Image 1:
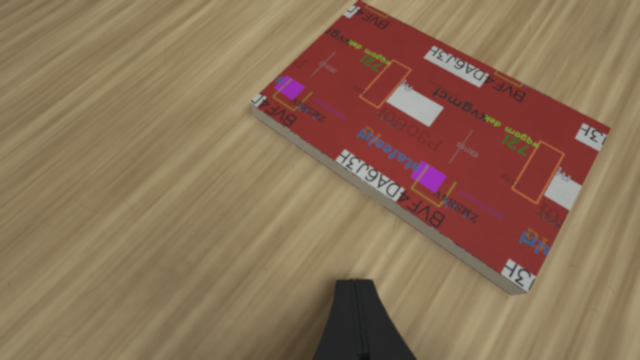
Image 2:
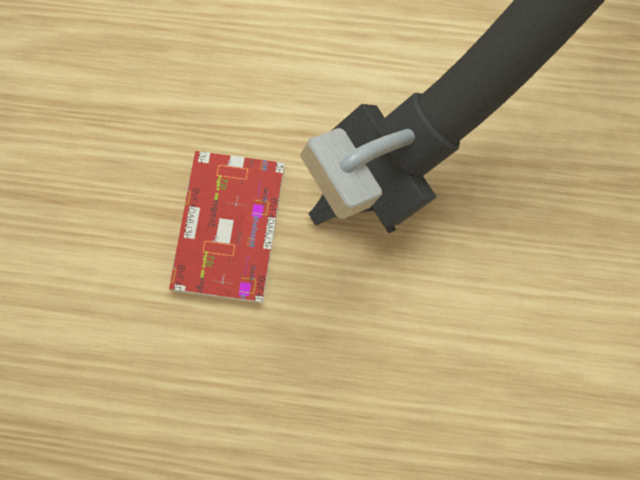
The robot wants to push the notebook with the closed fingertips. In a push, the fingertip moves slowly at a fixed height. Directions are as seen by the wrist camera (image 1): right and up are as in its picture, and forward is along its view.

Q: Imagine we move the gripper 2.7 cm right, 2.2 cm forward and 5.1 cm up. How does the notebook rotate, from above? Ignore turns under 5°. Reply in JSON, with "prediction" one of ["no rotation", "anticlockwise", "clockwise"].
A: {"prediction": "no rotation"}
